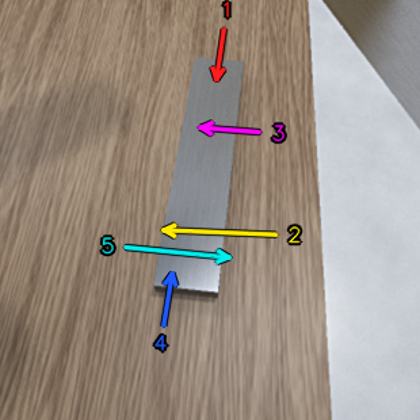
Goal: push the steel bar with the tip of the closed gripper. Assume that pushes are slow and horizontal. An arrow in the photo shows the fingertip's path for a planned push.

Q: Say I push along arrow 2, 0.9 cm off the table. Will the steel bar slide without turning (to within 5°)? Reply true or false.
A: false
